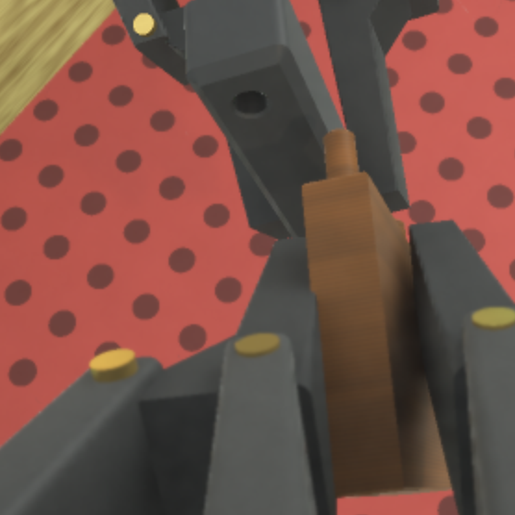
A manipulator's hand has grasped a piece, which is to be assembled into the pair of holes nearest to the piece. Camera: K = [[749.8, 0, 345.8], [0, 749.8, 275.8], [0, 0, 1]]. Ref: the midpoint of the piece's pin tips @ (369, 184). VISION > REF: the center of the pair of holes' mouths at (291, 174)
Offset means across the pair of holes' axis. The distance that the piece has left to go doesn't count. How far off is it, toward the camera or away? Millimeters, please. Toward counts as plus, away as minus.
+2.3 mm
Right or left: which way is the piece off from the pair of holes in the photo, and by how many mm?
Right, 13.1 mm
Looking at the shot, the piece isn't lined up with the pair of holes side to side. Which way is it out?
Right
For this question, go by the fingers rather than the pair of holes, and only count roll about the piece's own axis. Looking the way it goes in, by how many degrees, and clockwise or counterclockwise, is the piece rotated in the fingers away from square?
It's rotated 11.4° counterclockwise away from square.
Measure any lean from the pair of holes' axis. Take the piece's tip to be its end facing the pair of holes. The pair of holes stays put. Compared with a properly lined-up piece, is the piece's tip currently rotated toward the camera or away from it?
The tip is rotated 10.7° toward the camera.
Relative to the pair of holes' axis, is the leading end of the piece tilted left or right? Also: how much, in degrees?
right, 1.9°
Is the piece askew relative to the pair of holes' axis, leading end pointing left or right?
right
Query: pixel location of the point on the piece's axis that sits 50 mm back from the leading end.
(405, 488)
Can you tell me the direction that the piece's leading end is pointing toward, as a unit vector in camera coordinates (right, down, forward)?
[-0.10, -0.95, 0.30]
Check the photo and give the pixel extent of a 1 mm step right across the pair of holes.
5.7
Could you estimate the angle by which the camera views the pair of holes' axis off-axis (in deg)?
53.9°
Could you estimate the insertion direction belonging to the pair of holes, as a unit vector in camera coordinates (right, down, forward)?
[-0.12, -0.88, 0.47]
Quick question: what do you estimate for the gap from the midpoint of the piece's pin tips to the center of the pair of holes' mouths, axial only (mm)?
6.0 mm
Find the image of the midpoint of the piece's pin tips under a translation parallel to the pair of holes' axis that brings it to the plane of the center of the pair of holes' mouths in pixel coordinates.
(364, 156)
